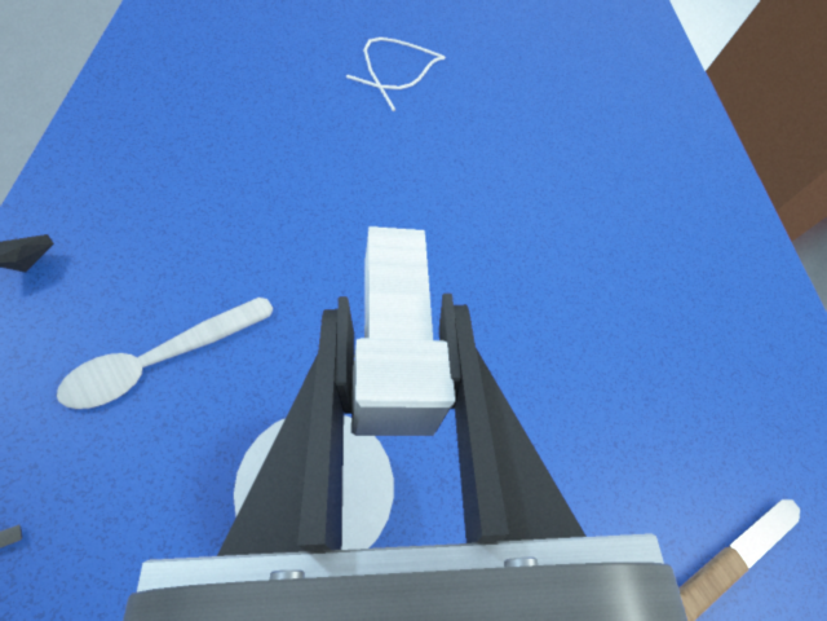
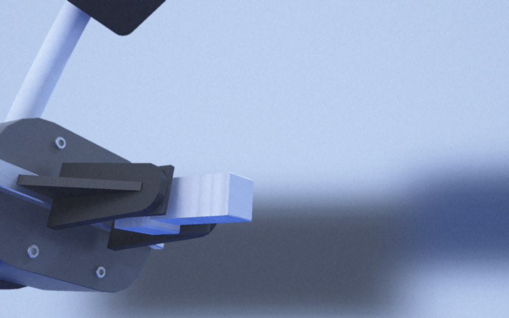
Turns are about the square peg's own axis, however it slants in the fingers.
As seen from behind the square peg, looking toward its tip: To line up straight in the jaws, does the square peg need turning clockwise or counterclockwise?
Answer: Counterclockwise
